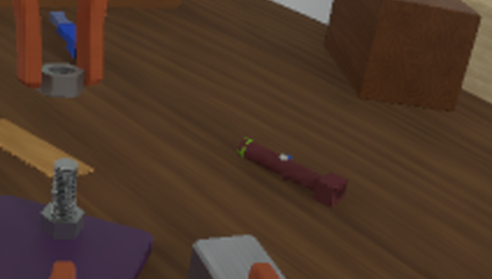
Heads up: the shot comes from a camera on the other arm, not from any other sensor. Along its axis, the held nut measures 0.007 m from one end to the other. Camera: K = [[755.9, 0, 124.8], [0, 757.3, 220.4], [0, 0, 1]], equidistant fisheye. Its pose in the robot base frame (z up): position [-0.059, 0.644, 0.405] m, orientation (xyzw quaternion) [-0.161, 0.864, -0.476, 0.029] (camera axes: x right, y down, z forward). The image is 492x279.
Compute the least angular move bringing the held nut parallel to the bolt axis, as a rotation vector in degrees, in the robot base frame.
[-6, -2, 0]
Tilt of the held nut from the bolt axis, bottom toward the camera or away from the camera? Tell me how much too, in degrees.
6° toward
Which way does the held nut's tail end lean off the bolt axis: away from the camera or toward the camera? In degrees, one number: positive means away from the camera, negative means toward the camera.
6
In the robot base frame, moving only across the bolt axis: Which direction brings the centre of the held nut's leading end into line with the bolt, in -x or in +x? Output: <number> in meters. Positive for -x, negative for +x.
0.0029
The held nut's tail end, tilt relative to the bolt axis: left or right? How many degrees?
0°
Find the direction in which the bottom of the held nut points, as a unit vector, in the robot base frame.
[-0.04, 0.10, -0.99]
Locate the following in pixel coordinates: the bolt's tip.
[66, 163]
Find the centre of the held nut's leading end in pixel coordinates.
[59, 91]
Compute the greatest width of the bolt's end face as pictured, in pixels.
24
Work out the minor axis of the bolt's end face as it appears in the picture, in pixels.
12
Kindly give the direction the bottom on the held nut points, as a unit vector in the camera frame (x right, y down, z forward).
[-0.09, 0.89, 0.45]
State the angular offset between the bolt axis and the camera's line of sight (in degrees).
61
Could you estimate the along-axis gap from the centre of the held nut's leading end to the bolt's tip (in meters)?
0.0258
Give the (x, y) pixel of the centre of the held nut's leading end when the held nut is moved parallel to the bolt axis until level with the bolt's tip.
[55, 164]
